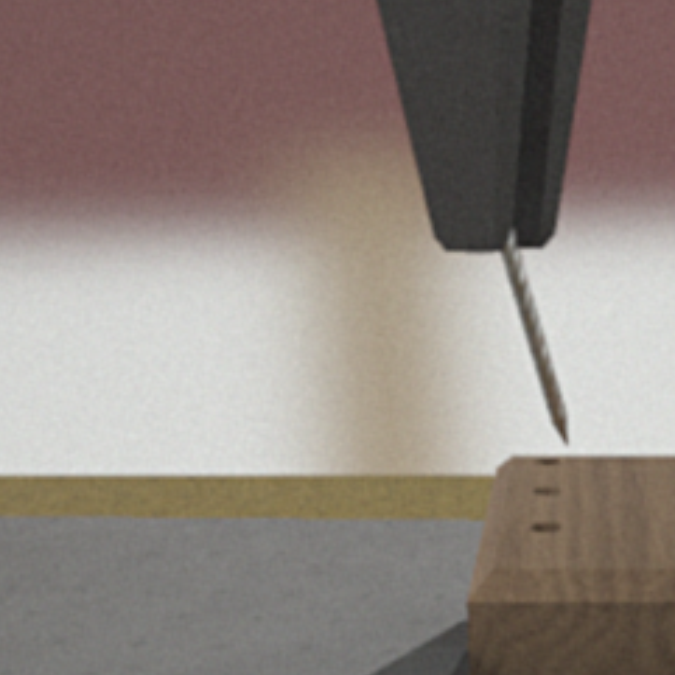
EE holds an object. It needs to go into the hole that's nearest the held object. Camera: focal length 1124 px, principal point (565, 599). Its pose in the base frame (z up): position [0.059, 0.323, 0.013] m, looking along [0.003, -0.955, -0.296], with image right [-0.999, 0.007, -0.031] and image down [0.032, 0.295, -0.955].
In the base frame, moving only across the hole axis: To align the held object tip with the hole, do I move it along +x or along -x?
+x
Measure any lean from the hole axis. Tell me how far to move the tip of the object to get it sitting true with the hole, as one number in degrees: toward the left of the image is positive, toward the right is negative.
15.1°
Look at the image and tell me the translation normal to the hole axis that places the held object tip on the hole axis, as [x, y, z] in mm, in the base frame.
[2.2, -2.0, 0.2]
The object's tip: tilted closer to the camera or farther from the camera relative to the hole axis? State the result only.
Farther
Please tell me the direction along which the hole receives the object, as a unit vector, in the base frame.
[0.03, -0.08, -1.00]
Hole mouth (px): (549, 460)
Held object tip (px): (567, 445)
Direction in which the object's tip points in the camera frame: [0.26, 0.80, 0.54]
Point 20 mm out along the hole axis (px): (548, 294)
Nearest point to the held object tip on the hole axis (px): (549, 441)
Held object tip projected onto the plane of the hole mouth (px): (567, 464)
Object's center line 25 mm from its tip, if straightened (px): (567, 229)
